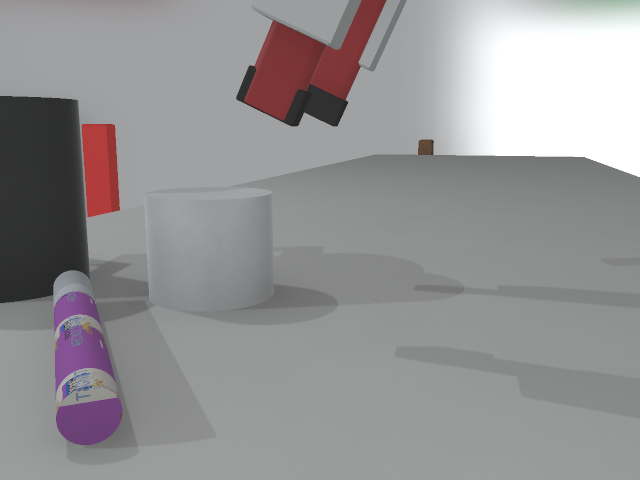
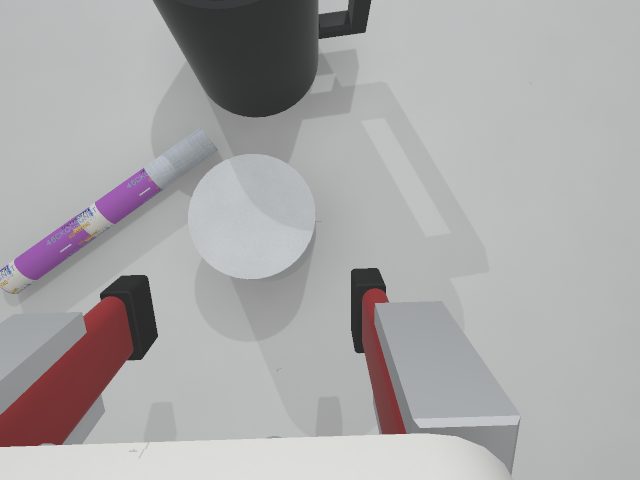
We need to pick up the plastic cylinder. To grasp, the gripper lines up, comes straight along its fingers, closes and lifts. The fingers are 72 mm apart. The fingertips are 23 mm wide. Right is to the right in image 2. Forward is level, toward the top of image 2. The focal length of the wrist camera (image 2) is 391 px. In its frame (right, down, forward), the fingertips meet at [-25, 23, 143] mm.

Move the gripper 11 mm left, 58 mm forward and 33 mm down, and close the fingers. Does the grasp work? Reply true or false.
true

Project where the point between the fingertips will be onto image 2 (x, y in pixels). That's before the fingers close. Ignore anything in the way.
[244, 175]
